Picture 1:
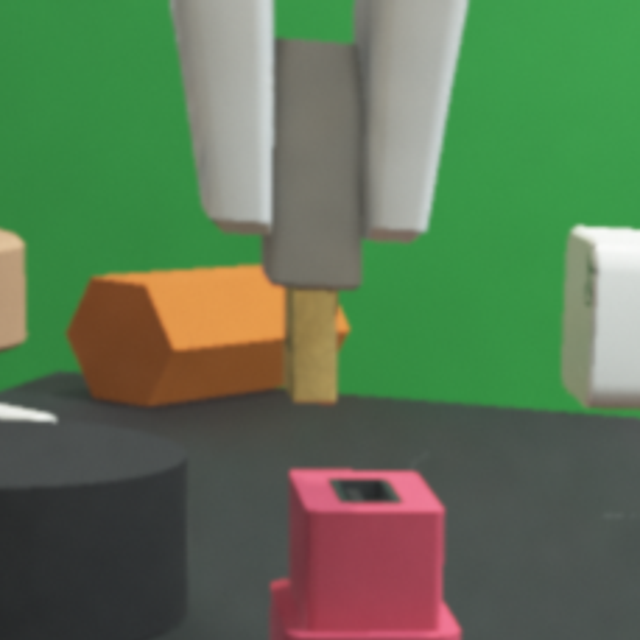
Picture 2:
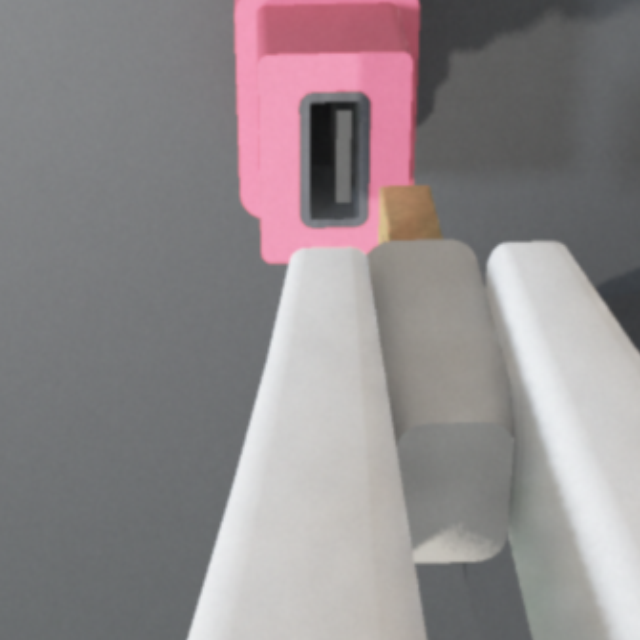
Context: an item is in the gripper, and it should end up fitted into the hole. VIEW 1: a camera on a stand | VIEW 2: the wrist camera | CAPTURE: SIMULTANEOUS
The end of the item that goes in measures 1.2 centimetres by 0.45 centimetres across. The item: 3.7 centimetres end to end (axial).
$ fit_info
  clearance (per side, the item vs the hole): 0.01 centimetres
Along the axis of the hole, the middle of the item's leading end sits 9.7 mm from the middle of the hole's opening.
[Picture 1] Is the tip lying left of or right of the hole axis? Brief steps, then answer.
Tip at (309, 394), hole at (364, 490)
Gap along the axis ≈ 9.7 mm
Pushed straight in, it lands at (308, 483)
Its miss has a component of 56.6 px left
Scale that way ≈ 9.45 px/mm
Offset = 56.6 / 9.45 = 6.0 mm
Final answer: Left
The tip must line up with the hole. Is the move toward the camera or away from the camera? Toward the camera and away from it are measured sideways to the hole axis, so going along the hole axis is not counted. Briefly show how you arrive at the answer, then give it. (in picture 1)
Picture 1: tip at (309, 394), hole at (364, 490)
Picture 2: tip at (402, 243), hole at (334, 161)
Let g be the gap along the axis, d the offset away from picture 1's camera, and s the offset to the right in picture 1
s ≈ -6.0 mm
In picture 1 it looks 10.1 mm out along the axis: 0.98 g + 0.2 d = 10.1
In picture 2 it looks 8.2 mm out along the axis: 0.44 g + 0.88 d - 0.21 s = 8.2
Solving: g = 9.7 mm, d = 3.0 mm
Final answer: Toward
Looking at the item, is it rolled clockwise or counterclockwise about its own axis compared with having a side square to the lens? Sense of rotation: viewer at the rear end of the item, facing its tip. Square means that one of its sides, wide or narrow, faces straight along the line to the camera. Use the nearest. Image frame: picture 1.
Counterclockwise
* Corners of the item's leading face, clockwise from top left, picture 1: (283, 385), (324, 386), (336, 403), (292, 402)
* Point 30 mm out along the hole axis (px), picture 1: (369, 208)
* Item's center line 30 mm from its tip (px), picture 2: (441, 438)
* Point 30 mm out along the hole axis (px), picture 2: (356, 329)
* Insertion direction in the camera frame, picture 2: [-0.03, -0.53, 0.85]
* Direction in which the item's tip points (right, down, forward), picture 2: [-0.03, -0.53, 0.85]
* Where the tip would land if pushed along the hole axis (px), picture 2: (393, 194)
